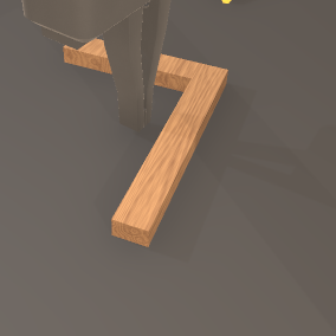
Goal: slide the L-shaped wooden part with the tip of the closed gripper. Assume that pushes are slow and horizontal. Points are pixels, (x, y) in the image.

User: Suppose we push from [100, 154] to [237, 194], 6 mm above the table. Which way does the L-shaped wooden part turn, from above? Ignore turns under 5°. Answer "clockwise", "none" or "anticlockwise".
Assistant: anticlockwise
